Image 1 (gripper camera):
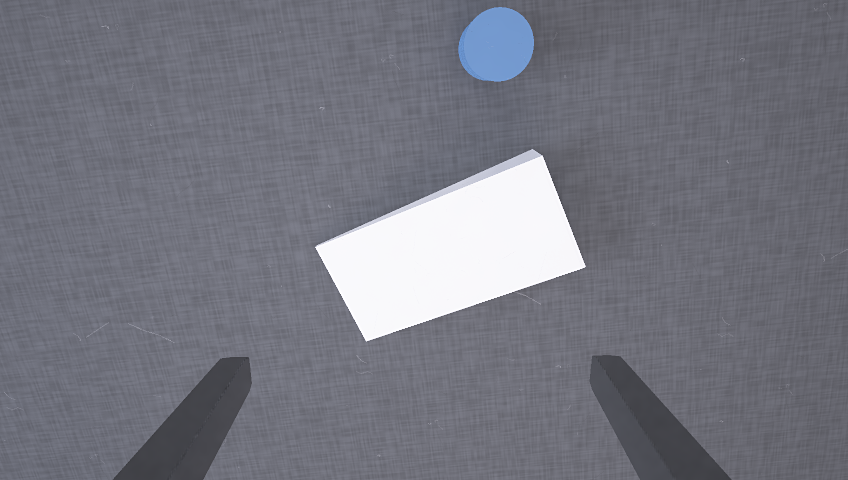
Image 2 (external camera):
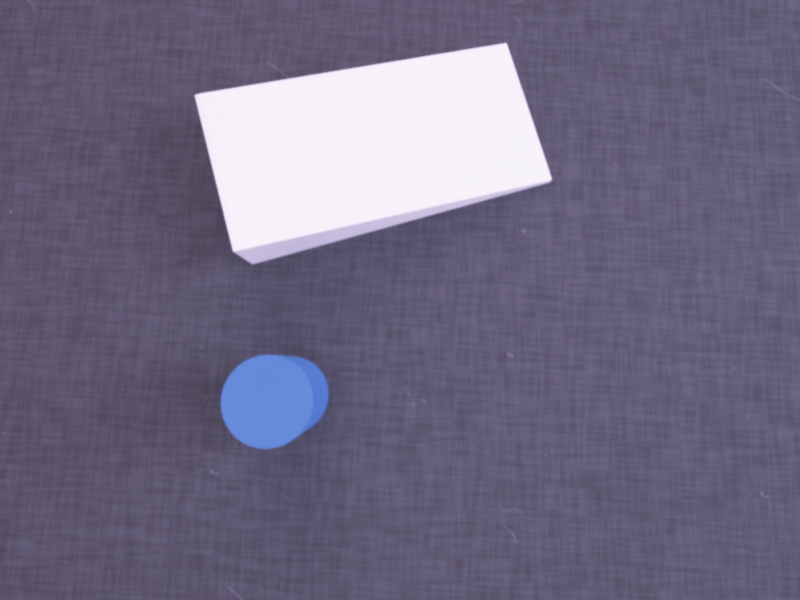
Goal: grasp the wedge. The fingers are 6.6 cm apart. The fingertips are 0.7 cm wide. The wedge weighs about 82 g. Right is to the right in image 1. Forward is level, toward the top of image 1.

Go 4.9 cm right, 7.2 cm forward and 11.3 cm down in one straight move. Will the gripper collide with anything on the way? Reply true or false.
false
